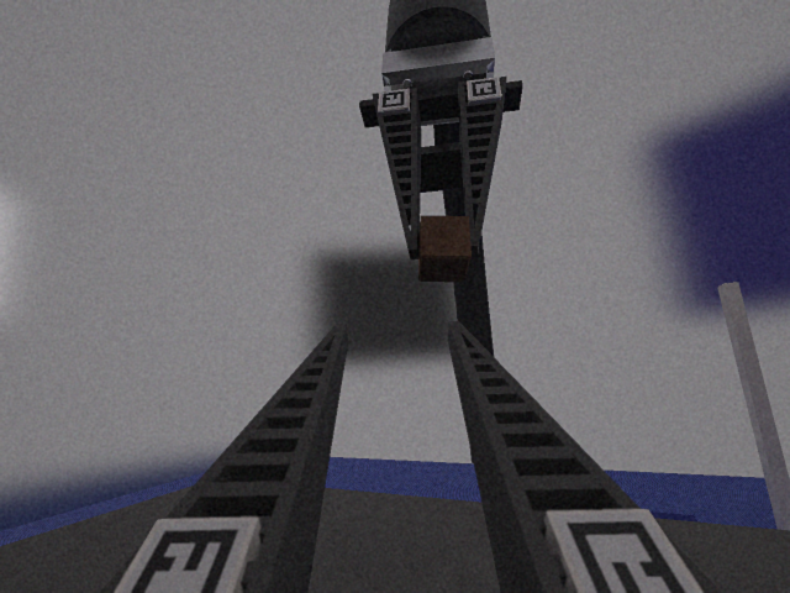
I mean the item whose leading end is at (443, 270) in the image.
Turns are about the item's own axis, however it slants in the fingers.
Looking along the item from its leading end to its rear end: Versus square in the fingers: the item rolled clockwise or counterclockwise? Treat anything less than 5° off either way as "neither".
Clockwise

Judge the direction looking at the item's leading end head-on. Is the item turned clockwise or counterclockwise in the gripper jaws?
Clockwise

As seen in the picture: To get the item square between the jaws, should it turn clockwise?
No
